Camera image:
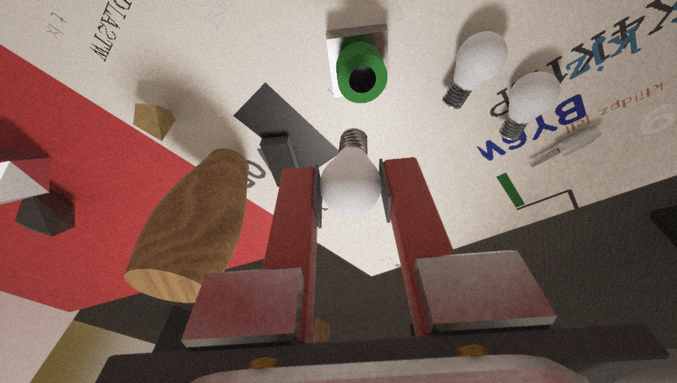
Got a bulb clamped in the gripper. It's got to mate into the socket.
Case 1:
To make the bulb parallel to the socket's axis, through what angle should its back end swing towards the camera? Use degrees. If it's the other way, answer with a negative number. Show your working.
Leading end at (354, 138)
30 mm back along its center line: (349, 194)
If it were straight, that would be at (362, 188)
The difference has a component of 3.8 px further from the camera
At about 1.96 px/mm, that's 3.8 / 1.96 = 1.9 mm
Its back end leans asin(1.9 / 30) = 4° that way, so its leading end points nearer to the camera
Answer: 4
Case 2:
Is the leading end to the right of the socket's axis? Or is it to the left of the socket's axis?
left
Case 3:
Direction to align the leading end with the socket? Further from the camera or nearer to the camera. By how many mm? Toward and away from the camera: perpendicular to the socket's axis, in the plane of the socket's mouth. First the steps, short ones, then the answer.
Leading end at (354, 138), socket at (362, 80)
Gap along the axis ≈ 29.9 mm
Pushed straight in, it lands at (348, 103)
Its miss has a component of 19.1 px further from the camera
Scale that way ≈ 1.94 px/mm
Offset = 19.1 / 1.94 = 9.8 mm
Answer: nearer, 9.8 mm
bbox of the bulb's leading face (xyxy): [340, 127, 367, 148]
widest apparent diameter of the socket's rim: 28 px
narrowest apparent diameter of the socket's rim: 26 px
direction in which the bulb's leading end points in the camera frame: [0.09, -0.78, 0.62]
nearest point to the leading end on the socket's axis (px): (371, 113)
